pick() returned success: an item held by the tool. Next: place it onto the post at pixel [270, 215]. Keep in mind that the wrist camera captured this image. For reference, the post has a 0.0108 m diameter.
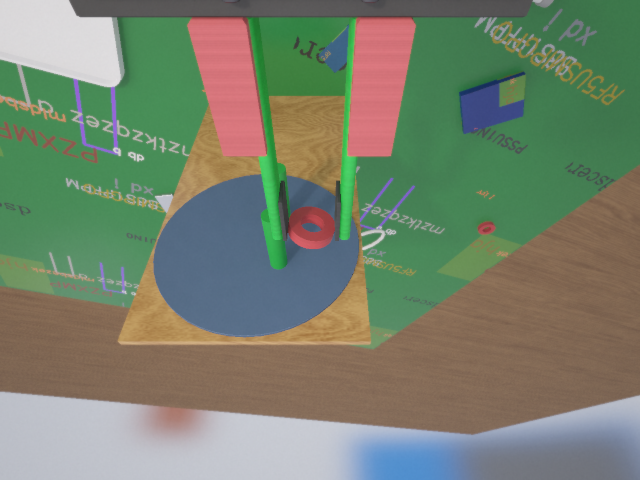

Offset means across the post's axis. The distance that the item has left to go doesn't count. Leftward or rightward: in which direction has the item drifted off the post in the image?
Rightward
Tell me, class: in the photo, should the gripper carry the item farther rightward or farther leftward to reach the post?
It should carry it farther leftward.
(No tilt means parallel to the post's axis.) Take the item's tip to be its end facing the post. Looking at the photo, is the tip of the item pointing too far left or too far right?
It's pointing too far left.
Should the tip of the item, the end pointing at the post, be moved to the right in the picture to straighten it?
Yes
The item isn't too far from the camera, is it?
No, it isn't.
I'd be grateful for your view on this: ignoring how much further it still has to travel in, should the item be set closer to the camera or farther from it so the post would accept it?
farther
